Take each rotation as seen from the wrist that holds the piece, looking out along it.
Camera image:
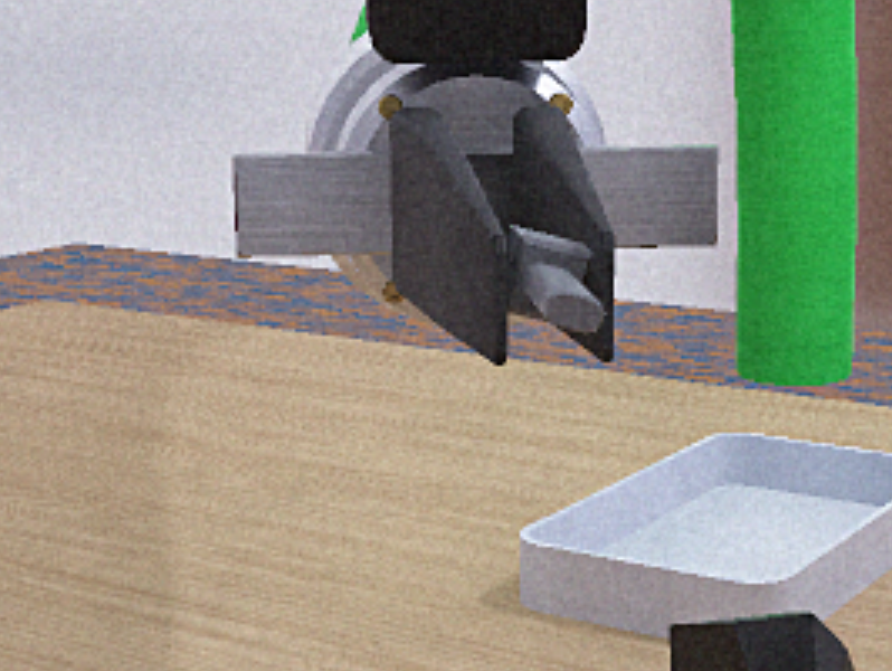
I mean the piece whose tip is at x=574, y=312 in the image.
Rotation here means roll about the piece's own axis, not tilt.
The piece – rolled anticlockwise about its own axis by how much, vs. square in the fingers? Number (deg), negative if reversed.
16
